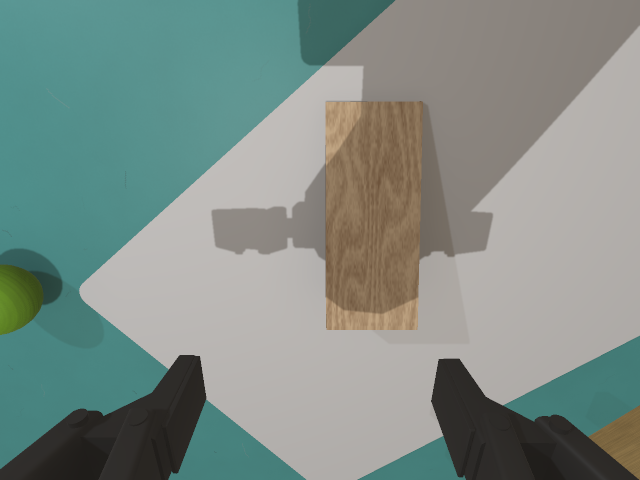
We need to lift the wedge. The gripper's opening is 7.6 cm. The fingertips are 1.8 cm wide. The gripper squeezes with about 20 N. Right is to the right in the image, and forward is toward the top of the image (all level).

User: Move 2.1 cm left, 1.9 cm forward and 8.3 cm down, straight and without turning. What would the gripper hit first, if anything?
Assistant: The wedge
